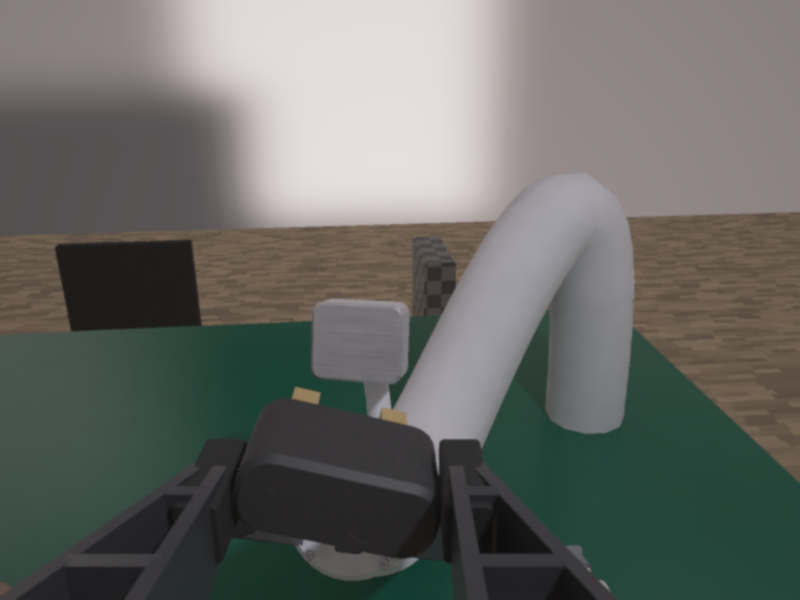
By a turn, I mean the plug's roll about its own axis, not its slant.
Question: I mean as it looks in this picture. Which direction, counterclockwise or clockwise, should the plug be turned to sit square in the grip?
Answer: counterclockwise
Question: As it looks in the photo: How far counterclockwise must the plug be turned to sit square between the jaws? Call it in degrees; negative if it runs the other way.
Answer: 15
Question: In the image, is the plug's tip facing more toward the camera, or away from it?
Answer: away
